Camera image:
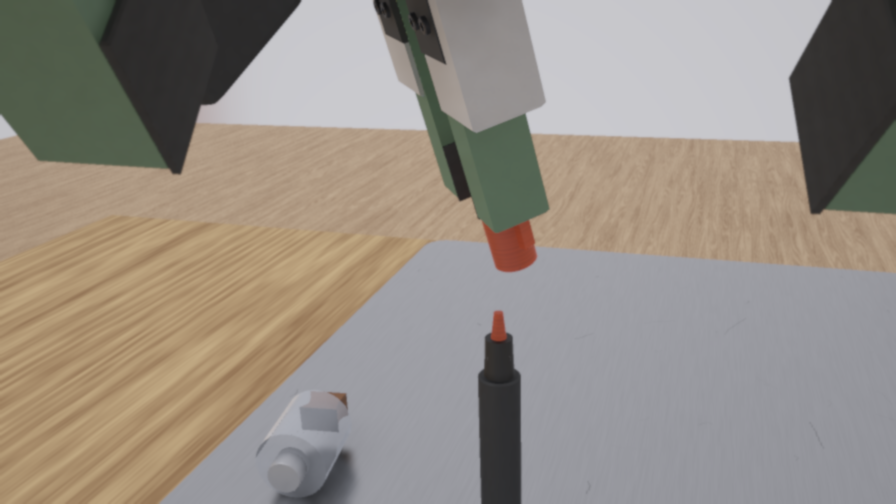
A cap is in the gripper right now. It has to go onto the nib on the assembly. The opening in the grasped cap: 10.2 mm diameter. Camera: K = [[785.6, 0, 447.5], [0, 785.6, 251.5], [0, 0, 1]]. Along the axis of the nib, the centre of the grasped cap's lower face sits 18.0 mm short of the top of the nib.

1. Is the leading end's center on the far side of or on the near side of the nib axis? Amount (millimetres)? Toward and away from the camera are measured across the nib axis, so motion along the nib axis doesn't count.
4.9 mm to the near side
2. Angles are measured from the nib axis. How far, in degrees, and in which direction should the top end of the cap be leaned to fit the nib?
14° to the right
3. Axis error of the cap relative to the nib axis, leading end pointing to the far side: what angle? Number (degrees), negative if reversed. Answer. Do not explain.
9
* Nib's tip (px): (498, 312)
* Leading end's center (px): (516, 261)
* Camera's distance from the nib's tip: 23.3 cm
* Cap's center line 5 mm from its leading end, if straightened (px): (516, 244)
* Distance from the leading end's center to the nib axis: 7.2 mm
